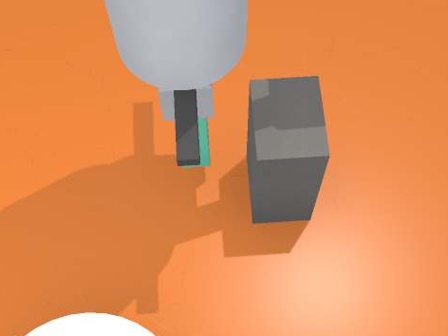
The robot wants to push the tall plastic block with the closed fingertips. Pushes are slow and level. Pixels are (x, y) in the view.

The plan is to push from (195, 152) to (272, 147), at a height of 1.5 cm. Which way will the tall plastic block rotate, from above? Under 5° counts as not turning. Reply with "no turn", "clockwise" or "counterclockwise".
clockwise

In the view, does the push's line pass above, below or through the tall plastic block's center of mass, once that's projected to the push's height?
Above it

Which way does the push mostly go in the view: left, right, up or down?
right
